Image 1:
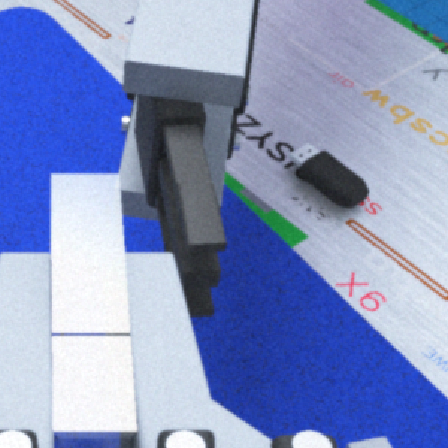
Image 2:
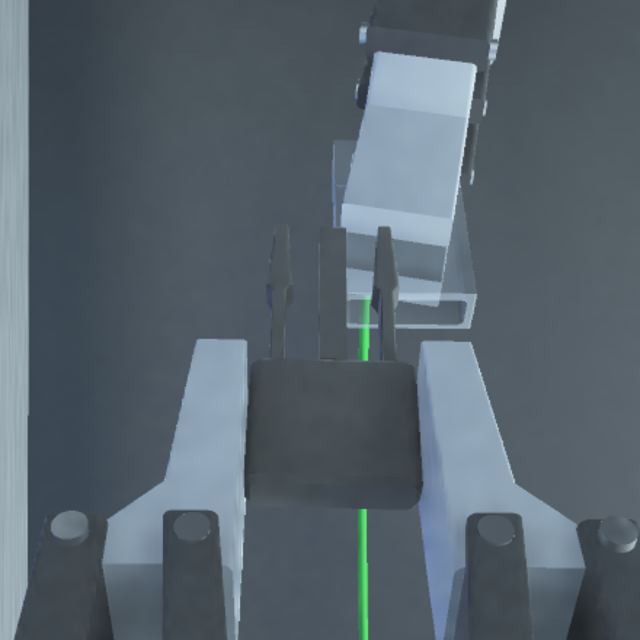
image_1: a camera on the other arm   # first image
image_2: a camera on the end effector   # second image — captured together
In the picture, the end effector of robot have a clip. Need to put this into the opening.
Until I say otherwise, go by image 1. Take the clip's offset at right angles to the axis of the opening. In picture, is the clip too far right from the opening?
Yes
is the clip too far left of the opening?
no
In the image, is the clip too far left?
No
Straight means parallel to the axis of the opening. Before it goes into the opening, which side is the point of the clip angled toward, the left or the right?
It's angled toward the right.
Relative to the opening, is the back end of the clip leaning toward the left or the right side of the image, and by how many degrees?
Toward the left side, 4 degrees
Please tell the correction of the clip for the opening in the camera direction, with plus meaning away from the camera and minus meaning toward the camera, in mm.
-17.7 mm
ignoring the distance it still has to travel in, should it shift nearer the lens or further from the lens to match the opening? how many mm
nearer the lens, 17.7 mm
